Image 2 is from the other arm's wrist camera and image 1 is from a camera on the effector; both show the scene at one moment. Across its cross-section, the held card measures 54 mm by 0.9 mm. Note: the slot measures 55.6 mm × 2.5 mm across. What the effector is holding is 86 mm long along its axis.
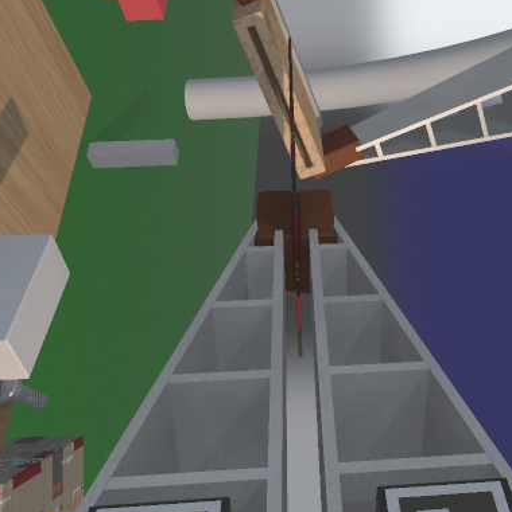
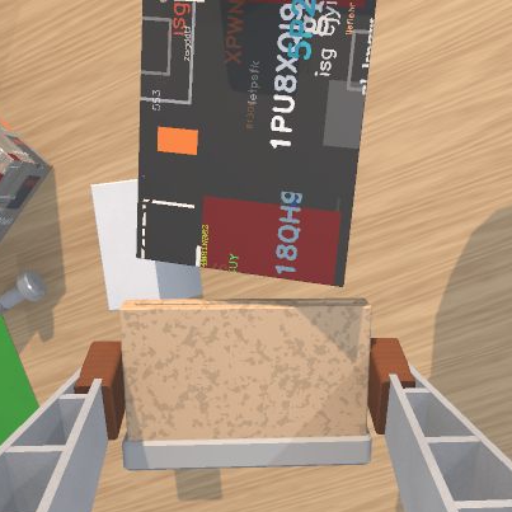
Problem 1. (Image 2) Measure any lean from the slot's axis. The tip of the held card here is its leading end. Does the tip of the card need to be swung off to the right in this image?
Yes.
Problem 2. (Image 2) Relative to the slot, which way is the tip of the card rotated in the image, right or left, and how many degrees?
Left, 5 degrees
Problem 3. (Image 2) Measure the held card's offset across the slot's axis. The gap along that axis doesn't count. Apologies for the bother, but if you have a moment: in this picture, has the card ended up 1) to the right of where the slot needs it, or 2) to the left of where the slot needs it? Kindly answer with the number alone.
2
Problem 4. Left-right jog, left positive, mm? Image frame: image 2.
-2.5 mm
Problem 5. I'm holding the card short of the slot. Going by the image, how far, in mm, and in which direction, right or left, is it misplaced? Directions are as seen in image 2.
2.5 mm, left
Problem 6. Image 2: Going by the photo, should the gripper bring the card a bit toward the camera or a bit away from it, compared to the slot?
A bit away from the camera, 2.5 mm.
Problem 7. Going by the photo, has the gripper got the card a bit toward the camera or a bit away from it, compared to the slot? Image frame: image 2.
A bit toward the camera, 2.5 mm.
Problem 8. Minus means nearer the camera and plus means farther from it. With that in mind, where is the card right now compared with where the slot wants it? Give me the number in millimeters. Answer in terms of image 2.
-2.5 mm
